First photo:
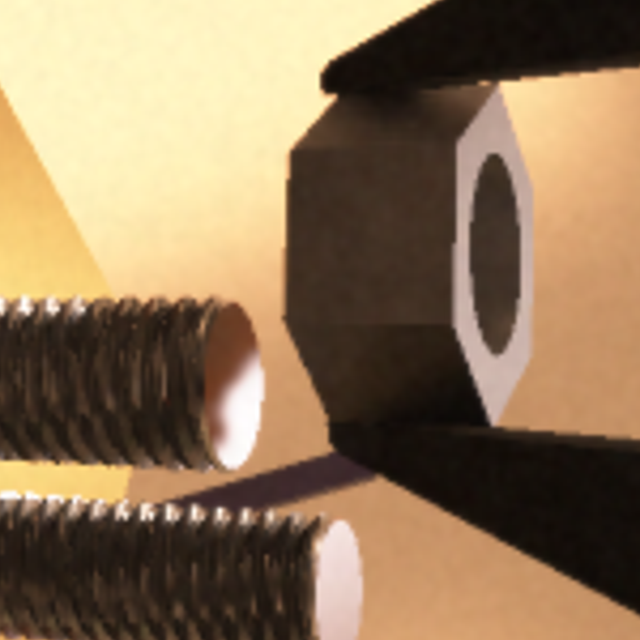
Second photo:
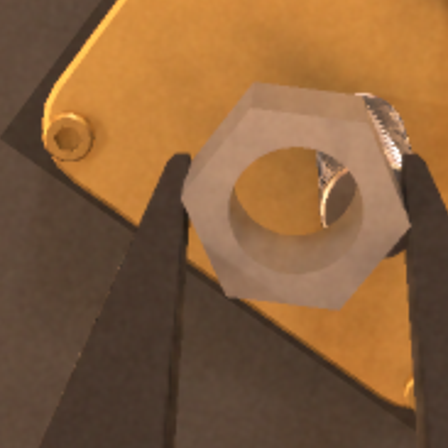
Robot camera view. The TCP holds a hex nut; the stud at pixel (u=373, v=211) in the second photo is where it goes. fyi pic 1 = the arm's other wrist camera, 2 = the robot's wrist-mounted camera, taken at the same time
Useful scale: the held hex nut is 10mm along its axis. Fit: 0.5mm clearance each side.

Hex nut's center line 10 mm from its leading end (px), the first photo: [492, 254]
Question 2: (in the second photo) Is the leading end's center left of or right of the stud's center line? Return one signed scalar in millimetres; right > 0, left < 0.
-8
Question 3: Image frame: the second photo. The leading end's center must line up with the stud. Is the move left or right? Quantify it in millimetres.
Right, 8 mm
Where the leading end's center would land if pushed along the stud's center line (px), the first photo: [260, 256]
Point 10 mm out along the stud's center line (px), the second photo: [380, 246]
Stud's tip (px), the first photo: [233, 385]
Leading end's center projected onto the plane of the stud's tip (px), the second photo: [295, 162]
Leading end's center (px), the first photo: [331, 255]
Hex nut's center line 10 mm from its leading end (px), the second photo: [296, 210]
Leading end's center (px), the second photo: [295, 177]
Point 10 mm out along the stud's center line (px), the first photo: [392, 389]
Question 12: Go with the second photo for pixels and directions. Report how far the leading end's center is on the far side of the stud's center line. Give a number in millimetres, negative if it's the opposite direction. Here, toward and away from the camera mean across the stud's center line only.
-6
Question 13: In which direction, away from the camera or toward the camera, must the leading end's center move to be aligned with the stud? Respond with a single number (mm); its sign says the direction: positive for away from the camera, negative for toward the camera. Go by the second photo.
6
